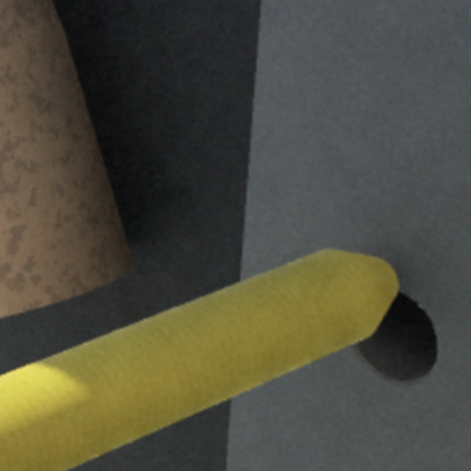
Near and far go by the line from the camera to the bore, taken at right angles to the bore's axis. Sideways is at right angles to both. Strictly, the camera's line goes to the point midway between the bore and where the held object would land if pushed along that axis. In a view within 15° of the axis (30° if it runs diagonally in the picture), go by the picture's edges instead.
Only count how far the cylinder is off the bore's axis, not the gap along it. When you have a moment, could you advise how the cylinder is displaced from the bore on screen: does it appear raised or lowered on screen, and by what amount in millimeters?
Raised, 3 mm

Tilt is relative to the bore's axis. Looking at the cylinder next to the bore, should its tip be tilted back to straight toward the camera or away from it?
Its tip should be tilted back away from the camera.
